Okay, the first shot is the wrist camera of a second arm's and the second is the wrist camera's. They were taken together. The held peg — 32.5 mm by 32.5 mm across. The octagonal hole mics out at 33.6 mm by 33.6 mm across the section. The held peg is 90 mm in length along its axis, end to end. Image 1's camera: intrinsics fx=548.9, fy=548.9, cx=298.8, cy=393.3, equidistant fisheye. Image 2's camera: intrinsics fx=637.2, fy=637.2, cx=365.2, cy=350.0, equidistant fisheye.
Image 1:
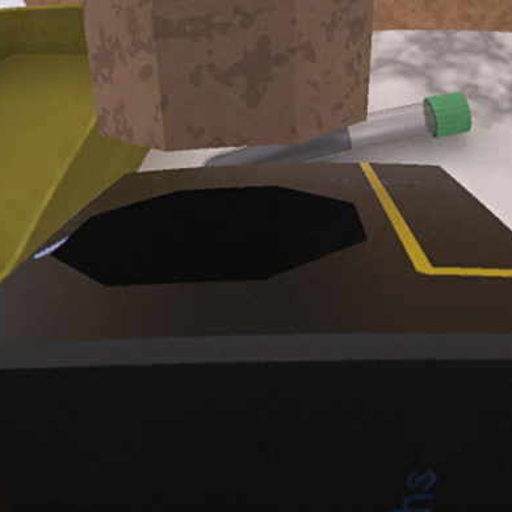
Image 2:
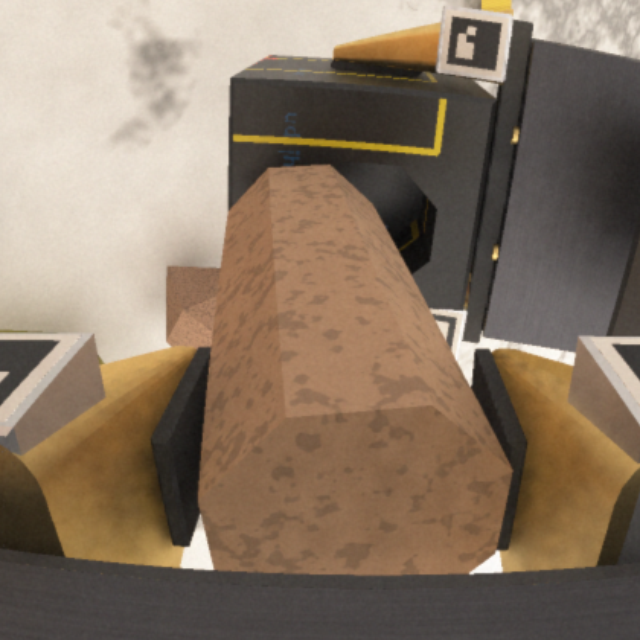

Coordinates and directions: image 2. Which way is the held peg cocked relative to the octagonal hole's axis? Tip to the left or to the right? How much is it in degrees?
9 degrees left
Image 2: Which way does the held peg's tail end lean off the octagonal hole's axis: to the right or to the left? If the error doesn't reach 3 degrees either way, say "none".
right
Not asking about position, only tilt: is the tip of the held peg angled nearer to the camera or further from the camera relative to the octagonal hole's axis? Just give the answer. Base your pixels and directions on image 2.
further
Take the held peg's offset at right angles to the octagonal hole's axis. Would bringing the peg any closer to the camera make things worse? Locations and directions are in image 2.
Yes
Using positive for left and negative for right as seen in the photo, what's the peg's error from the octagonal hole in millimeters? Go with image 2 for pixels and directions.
+14.8 mm
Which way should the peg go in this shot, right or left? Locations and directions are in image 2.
It should go right.
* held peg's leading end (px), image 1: [233, 108]
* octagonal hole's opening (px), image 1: [210, 223]
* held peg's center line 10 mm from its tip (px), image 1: [230, 35]
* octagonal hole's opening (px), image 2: [365, 229]
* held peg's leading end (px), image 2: [301, 235]
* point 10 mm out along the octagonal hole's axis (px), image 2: [365, 244]
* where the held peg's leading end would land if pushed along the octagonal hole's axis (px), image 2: [306, 218]
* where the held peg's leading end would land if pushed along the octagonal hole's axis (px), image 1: [237, 190]
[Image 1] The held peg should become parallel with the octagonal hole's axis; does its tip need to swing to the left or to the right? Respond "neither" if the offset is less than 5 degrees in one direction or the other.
neither
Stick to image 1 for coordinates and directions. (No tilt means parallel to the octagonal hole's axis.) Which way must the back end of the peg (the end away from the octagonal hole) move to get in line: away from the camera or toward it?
Away from the camera
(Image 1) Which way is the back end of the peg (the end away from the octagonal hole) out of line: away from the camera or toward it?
Toward it
